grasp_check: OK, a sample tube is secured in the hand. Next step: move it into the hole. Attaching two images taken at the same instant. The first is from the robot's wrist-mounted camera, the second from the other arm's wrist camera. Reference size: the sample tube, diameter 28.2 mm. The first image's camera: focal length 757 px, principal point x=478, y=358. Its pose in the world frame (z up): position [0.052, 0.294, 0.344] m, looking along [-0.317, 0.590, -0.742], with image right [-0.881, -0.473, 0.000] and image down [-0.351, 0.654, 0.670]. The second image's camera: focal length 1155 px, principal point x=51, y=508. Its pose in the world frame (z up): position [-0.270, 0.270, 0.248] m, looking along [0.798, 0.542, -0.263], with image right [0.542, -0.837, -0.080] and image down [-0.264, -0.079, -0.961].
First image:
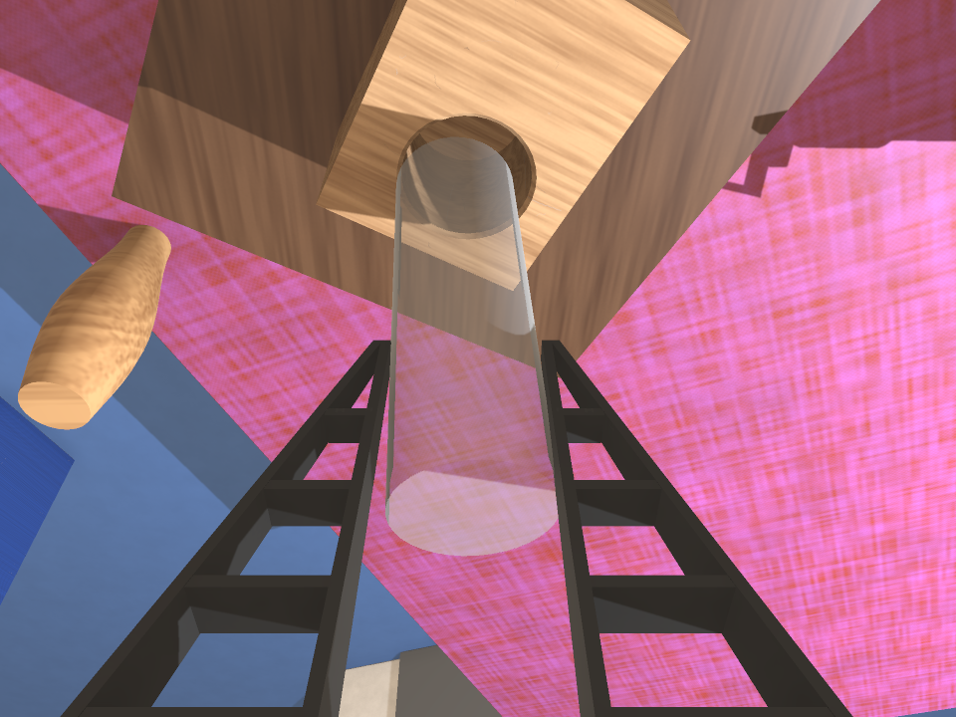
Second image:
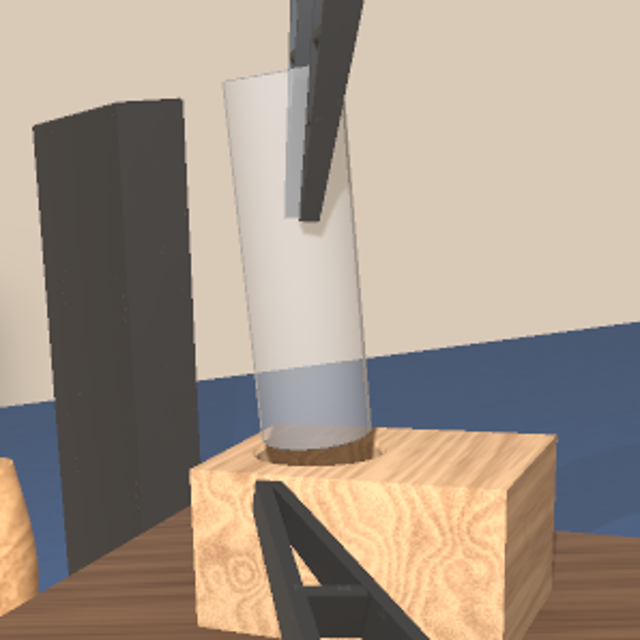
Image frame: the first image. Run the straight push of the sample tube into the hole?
Not yet. Swing the sample tube's tail end 3° to the left and 4° toward the viewer, pivoting on its tip. Shift the sample tube 2.8 mm to the right. Then push it straight in.
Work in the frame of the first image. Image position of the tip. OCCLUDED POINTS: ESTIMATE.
x=454, y=187
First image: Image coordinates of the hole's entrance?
x=466, y=180
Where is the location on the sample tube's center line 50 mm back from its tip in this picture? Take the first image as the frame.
x=463, y=332
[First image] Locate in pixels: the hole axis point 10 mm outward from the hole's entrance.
x=466, y=201
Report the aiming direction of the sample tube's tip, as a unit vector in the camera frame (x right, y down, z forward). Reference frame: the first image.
[-0.05, -0.73, 0.69]
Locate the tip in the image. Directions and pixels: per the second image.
x=316, y=436
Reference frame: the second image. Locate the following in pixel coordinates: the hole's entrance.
x=318, y=450
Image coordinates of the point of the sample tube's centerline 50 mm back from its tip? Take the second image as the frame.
x=297, y=244
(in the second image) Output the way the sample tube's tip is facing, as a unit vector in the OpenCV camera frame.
[0.16, 0.94, 0.31]
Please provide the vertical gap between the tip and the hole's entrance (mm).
3.1 mm
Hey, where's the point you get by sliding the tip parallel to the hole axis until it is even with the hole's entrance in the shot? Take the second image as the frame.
x=316, y=448
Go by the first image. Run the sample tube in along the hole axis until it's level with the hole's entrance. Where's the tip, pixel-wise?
x=455, y=180
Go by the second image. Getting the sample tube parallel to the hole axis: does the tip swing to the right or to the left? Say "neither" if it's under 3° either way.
Left
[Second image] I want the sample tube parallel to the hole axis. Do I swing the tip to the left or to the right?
Left
